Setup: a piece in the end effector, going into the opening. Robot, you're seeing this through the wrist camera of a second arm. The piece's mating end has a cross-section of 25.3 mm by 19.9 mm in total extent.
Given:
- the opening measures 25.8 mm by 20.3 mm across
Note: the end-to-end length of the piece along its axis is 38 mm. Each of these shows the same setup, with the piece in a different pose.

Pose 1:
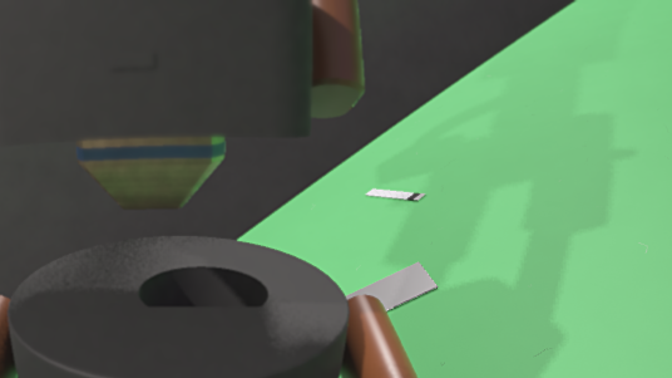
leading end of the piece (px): (152,205)

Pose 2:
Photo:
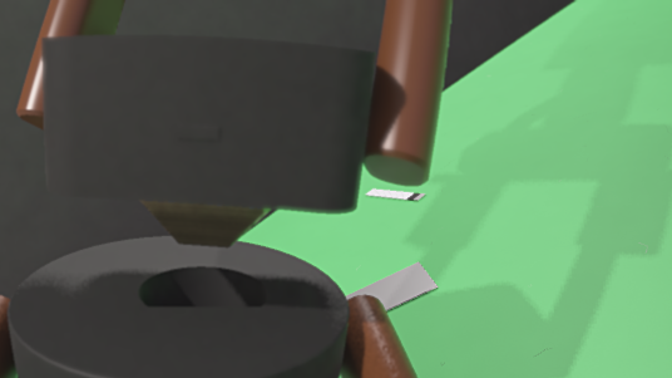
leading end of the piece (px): (204,240)

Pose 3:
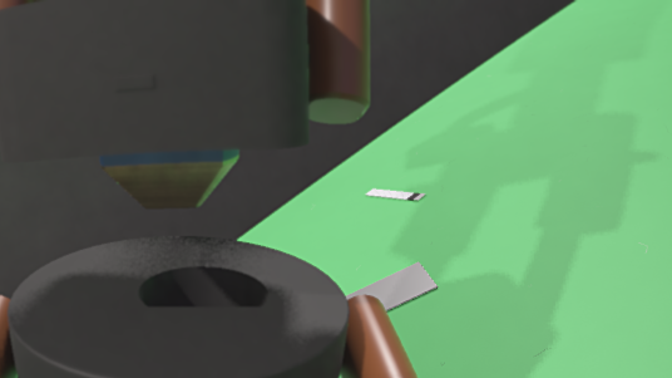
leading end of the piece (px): (172,203)
